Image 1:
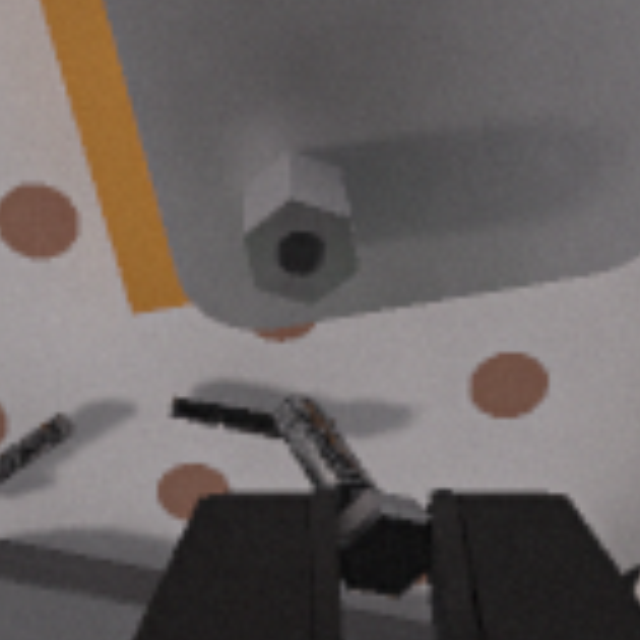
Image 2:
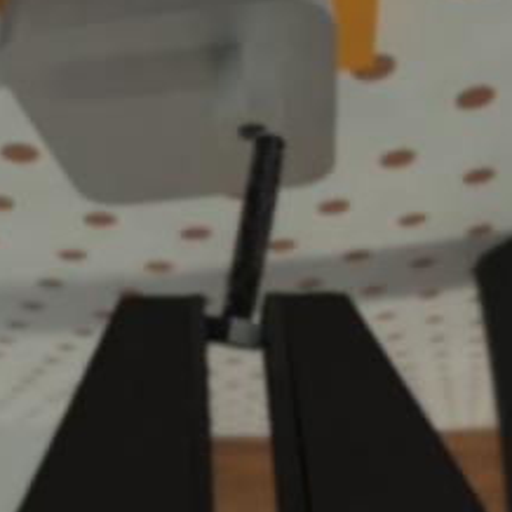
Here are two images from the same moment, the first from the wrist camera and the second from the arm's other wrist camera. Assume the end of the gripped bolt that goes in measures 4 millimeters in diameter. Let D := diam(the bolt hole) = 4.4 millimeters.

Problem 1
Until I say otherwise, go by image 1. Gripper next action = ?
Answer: Tilt the gripped bolt's rear end 14 deg to the left and 11 deg away from the viewer, pivoting on its tip. Shift the gripped bolt 1.0 mm to the right and 11.4 mm toward the viewer. Then guide it straight in.
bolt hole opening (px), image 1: [301, 253]
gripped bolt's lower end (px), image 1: [297, 415]
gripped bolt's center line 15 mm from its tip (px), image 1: [349, 495]
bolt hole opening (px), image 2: [251, 131]
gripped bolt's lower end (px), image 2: [271, 138]
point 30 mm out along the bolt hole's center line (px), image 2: [269, 355]
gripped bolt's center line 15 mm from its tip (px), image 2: [247, 266]
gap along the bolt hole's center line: 7.8 mm
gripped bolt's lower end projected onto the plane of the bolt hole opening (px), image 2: [265, 82]
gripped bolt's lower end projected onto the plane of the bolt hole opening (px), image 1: [295, 366]
